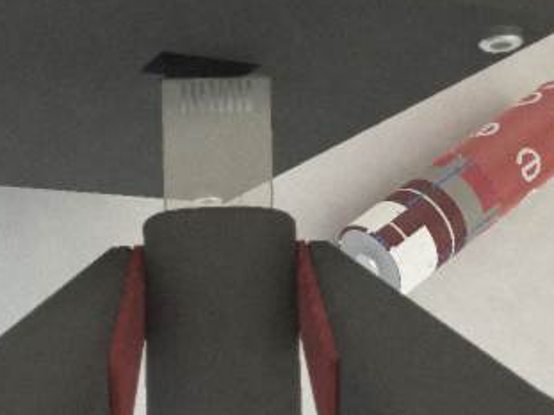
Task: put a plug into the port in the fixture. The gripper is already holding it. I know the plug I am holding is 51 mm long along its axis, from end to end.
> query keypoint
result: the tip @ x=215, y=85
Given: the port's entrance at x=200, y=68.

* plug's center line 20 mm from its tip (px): x=220, y=264
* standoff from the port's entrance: 3.1 mm
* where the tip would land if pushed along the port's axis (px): x=215, y=58
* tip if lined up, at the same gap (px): x=201, y=94
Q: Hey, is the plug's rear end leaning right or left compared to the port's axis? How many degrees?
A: 0°
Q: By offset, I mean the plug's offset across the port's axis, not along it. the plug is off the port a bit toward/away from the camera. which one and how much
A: toward, 3.0 mm
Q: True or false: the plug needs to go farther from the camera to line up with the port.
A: True
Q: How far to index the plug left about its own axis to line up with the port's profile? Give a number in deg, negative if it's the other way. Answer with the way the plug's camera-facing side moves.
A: -25
